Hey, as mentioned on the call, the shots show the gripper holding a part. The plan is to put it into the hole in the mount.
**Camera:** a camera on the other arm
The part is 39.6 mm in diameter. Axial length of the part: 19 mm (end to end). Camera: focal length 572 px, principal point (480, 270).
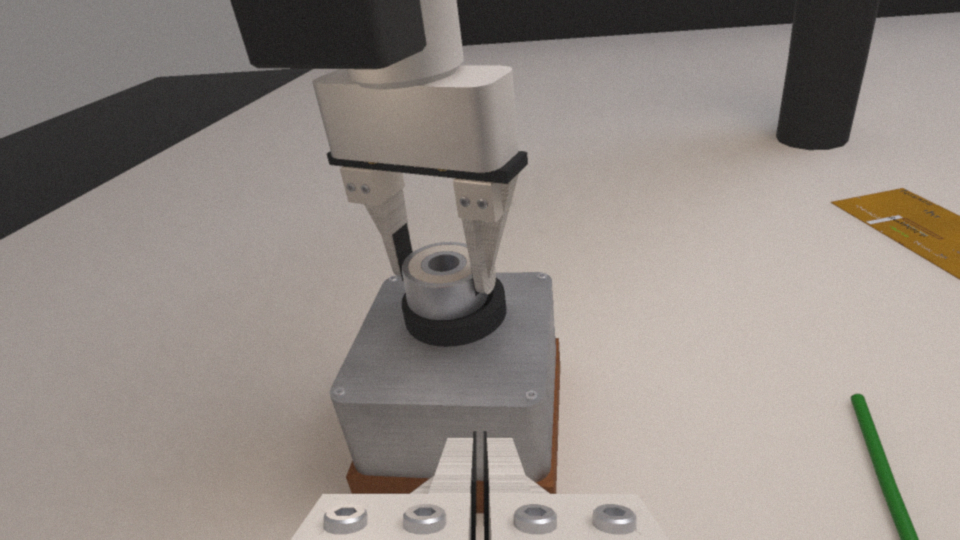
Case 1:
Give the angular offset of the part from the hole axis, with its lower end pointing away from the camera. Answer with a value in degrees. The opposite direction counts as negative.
1
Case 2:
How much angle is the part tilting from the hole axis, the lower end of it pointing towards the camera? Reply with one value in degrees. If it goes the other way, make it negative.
-1
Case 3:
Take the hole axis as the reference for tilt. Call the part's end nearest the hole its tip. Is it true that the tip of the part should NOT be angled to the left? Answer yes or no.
yes
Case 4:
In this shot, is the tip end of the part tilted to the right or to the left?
It's tilted to the left.
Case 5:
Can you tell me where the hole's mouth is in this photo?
(452, 295)
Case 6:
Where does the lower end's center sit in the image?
(447, 294)
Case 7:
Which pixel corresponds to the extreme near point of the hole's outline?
(457, 319)
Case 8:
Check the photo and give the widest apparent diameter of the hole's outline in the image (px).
83 px
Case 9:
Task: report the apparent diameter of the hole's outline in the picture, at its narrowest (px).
46 px
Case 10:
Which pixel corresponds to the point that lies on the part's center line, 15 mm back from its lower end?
(444, 269)
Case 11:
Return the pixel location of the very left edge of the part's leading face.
(407, 300)
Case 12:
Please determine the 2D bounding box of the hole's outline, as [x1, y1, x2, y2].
[412, 272, 493, 320]
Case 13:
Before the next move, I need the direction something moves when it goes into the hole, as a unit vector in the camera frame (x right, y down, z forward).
[0.11, 0.84, 0.53]
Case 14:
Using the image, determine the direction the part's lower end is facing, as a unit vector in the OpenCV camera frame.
[0.06, 0.83, 0.55]
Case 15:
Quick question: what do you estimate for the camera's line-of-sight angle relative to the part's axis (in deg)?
55 degrees
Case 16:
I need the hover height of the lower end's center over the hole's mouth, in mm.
1.2 mm
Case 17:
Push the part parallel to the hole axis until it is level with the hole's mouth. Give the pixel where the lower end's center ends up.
(447, 296)
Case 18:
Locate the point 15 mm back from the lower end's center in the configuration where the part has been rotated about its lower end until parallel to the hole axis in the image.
(442, 269)
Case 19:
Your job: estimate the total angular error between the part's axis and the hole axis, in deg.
3 degrees
